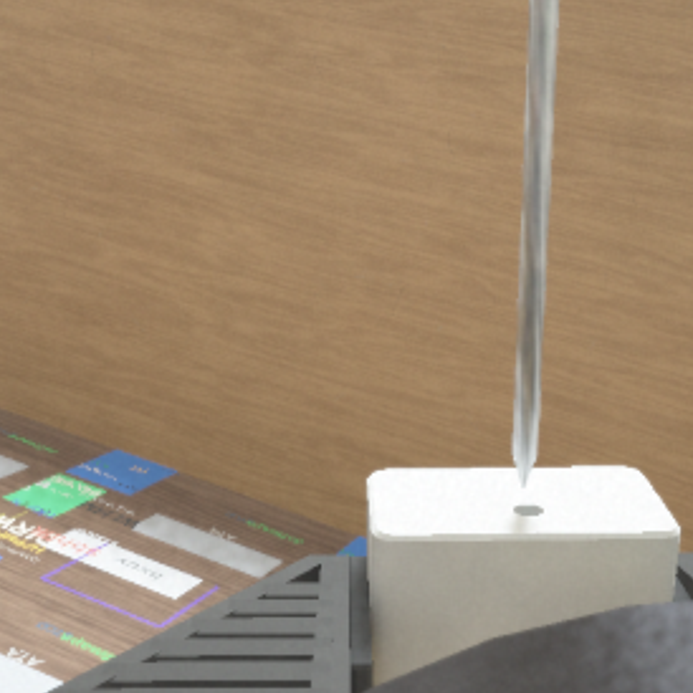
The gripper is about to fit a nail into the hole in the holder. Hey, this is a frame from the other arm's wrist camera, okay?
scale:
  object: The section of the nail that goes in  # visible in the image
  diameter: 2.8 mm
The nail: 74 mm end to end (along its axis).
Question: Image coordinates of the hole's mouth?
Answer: [528, 510]

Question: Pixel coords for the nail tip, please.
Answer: [523, 487]

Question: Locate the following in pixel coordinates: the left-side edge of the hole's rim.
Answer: [512, 509]

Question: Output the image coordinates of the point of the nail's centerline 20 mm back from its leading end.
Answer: [530, 315]

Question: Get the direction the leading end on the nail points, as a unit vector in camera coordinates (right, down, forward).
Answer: [0.04, 0.91, 0.42]

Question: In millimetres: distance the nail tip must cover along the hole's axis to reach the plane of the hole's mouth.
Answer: 2 mm

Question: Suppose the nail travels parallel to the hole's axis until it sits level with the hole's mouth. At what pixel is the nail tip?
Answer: [522, 500]

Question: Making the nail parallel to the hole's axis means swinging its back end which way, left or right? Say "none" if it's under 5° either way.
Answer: none

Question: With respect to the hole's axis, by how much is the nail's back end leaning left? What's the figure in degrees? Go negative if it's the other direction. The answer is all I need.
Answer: 1

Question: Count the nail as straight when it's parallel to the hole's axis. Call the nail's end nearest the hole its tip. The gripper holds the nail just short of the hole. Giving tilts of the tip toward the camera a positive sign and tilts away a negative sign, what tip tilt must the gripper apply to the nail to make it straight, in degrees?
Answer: +2°

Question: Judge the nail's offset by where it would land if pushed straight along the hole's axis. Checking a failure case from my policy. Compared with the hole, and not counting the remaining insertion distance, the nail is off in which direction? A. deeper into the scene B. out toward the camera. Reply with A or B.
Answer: A

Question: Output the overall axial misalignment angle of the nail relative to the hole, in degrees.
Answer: 2°
